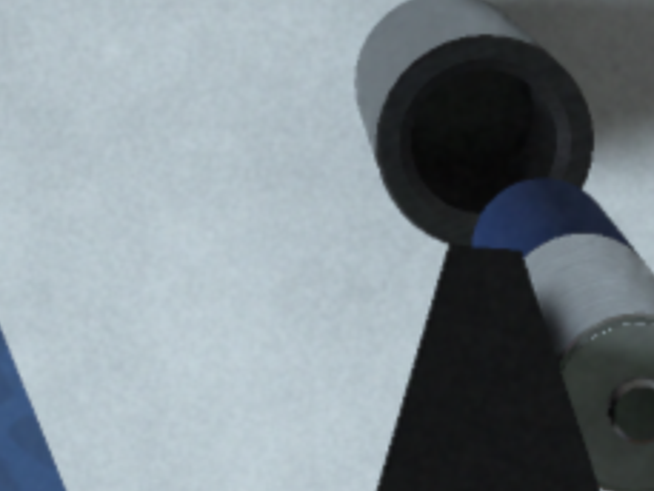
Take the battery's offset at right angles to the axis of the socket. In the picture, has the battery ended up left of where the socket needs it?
No
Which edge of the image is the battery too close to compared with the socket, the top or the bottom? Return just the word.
bottom
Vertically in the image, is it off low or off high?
Low
